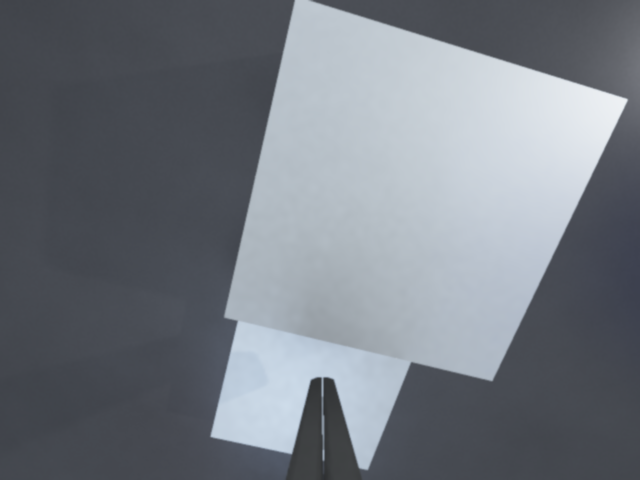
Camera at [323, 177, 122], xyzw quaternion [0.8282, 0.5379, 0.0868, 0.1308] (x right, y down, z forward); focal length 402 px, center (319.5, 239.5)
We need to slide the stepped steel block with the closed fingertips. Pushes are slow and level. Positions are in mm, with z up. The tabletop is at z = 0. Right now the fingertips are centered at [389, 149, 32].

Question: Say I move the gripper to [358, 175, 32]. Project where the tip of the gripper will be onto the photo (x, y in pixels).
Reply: [369, 251]

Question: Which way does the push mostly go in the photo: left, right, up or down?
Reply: up

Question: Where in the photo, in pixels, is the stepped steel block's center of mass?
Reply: [361, 244]

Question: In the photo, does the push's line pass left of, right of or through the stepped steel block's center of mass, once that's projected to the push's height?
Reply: Through it

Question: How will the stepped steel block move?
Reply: It slides along with almost no turn.

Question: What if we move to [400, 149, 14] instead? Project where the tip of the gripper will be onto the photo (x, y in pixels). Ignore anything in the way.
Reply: [335, 379]
